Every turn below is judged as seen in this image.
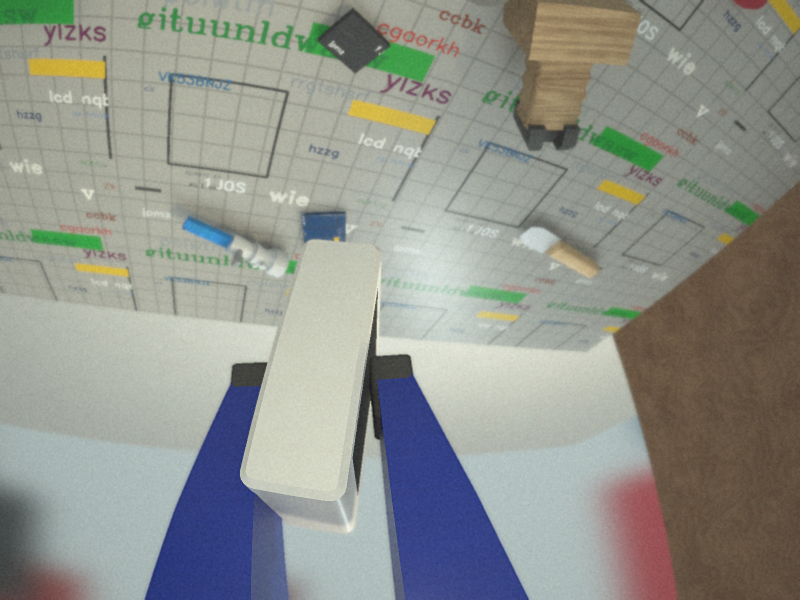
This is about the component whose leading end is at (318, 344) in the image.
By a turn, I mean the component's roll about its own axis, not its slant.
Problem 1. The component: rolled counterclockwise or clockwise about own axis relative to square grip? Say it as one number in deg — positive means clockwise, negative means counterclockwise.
12

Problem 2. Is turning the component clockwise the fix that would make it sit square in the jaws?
No
